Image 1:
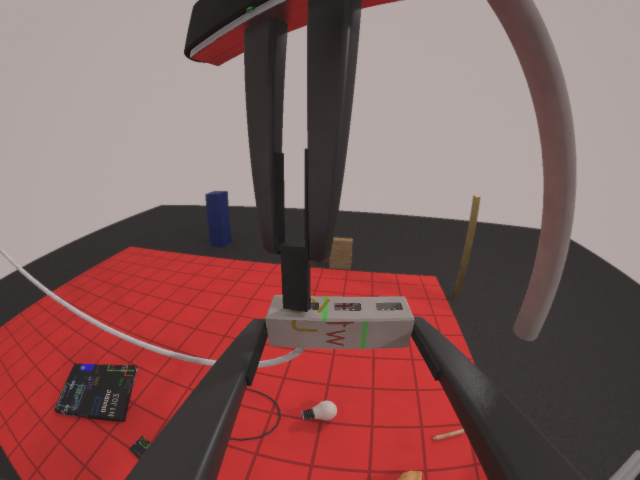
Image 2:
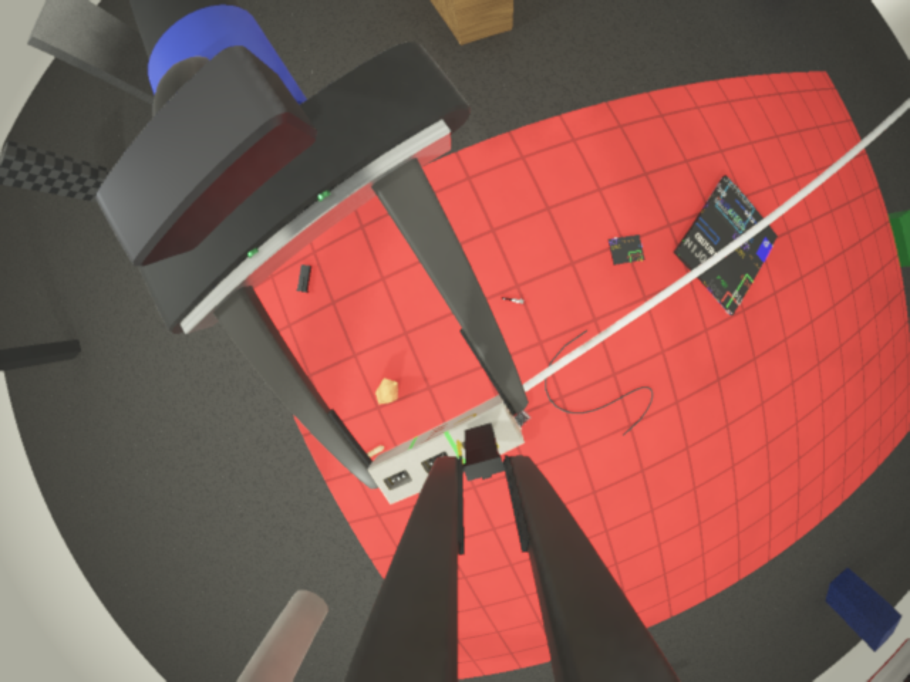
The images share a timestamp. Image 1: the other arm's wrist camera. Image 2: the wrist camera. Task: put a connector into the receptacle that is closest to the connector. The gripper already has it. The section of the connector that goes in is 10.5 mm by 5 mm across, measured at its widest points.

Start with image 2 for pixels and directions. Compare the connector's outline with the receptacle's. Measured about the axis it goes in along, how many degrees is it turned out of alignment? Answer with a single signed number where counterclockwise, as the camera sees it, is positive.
-12 degrees

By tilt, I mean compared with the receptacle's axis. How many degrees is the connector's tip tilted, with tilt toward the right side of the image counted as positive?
-4°

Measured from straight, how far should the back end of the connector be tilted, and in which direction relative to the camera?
7°, toward the camera

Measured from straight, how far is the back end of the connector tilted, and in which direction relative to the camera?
7°, away from the camera

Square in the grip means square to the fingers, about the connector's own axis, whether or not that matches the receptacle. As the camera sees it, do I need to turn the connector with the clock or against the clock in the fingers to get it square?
with

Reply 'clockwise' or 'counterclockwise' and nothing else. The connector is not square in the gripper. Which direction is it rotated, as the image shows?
counterclockwise

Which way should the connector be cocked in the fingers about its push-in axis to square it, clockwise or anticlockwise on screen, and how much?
clockwise, 17°

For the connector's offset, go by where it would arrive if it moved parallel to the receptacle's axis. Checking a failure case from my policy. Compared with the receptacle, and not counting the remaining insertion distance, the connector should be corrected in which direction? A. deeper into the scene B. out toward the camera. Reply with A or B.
A

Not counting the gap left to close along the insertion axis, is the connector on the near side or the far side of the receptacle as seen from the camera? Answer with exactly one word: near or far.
near

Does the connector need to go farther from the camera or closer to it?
Farther from the camera, by 5.0 mm.
